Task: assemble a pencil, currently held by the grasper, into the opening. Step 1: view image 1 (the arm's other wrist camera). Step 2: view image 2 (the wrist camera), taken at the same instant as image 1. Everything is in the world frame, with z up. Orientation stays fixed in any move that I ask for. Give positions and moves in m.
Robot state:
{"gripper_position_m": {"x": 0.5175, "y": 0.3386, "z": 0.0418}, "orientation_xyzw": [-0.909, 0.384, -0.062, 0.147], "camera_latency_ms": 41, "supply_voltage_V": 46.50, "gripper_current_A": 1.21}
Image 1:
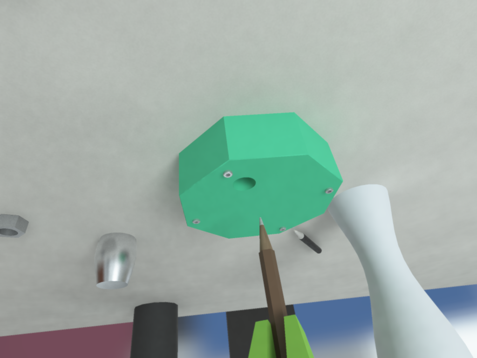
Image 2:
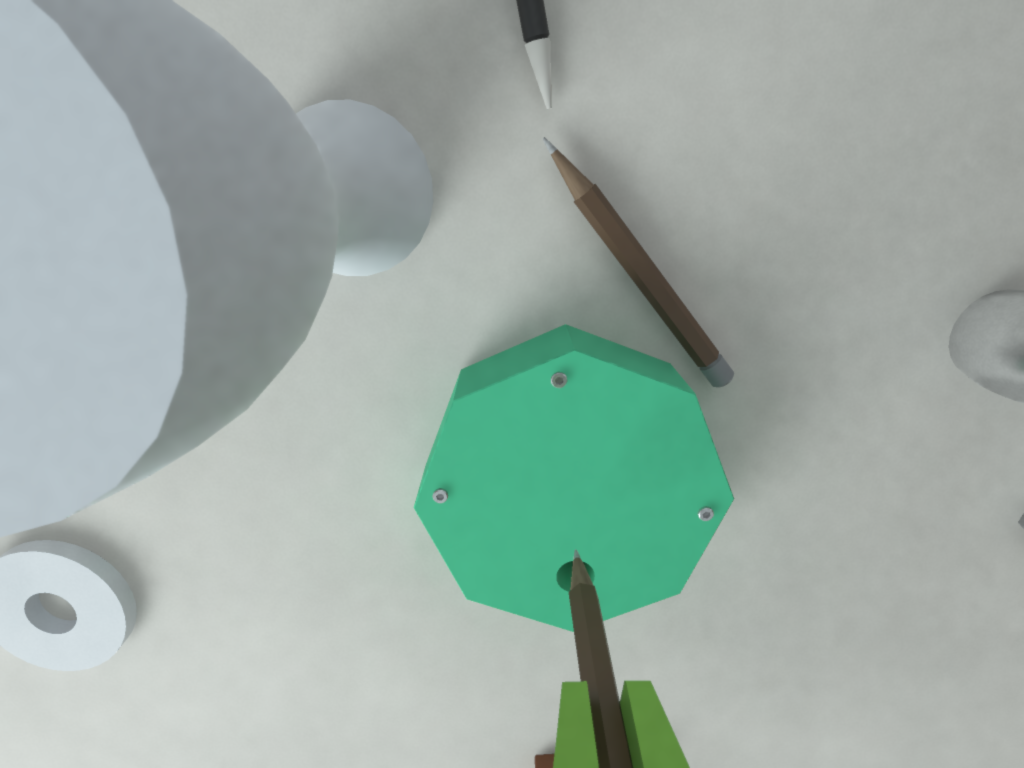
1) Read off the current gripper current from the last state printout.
1.21 A
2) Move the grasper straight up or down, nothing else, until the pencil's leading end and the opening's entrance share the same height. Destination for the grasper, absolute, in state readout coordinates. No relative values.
{"x": 0.5175, "y": 0.3386, "z": 0.0309}
